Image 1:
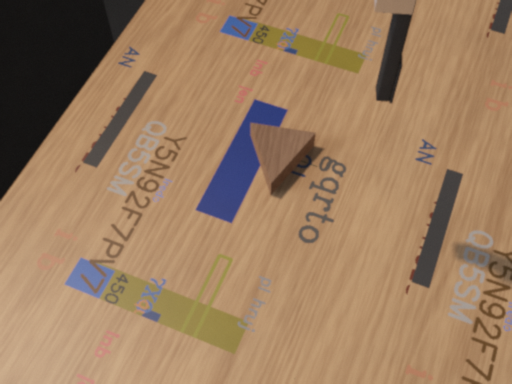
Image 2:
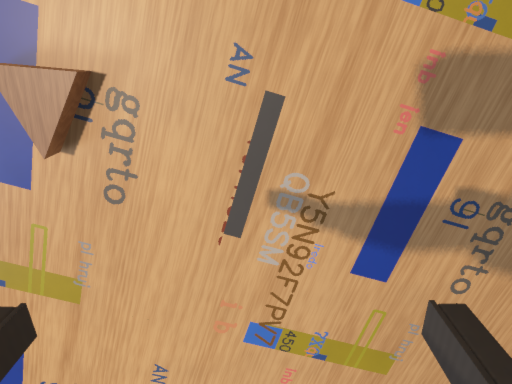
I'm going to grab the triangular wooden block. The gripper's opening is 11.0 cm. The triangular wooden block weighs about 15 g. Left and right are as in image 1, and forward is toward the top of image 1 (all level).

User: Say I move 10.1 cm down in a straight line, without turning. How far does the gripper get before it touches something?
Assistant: All the way
